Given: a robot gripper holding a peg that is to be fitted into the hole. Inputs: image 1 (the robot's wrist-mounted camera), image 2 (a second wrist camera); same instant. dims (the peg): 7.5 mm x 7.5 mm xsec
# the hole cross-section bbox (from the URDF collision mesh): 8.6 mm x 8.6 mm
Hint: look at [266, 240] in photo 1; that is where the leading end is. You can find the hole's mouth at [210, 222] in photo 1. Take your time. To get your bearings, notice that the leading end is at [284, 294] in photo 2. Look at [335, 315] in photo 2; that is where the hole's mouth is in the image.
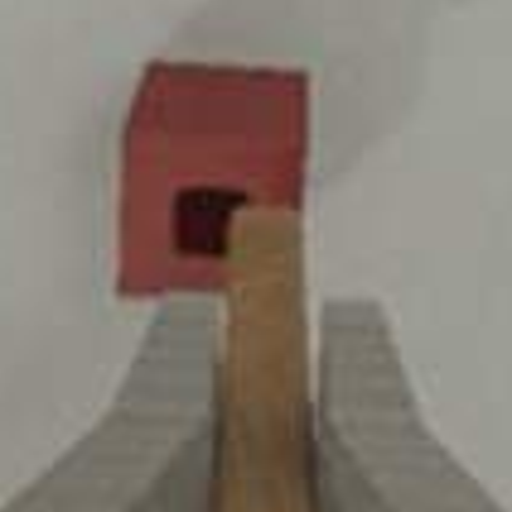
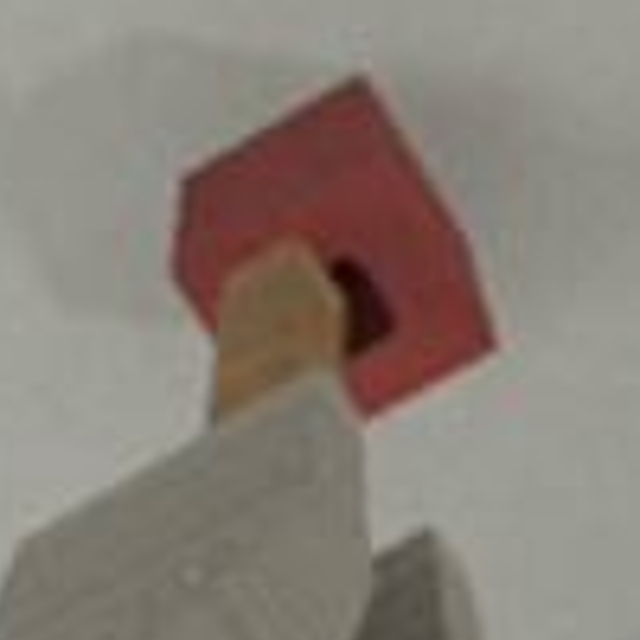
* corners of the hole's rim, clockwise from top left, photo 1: [173, 184], [251, 189], [247, 260], [170, 255]
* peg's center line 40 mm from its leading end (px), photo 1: [264, 432]
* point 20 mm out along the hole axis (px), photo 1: [198, 305]
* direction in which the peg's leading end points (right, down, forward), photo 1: [-0.02, -0.30, 0.96]
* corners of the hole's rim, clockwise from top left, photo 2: [265, 299], [353, 248], [405, 330], [318, 379]
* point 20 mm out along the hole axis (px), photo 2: [345, 421]
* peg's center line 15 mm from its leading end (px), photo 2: [278, 374]
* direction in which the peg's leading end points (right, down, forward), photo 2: [0.02, -0.31, 0.95]
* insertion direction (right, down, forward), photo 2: [-0.02, -0.30, 0.95]
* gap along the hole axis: 7 mm
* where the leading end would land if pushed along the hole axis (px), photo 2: [283, 264]
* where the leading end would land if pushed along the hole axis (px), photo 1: [267, 215]
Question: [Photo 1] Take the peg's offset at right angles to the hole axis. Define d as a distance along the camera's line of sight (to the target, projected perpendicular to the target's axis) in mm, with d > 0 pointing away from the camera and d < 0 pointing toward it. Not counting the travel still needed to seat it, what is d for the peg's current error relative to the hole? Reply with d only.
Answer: -2
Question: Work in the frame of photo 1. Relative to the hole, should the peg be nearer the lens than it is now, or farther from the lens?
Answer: Farther
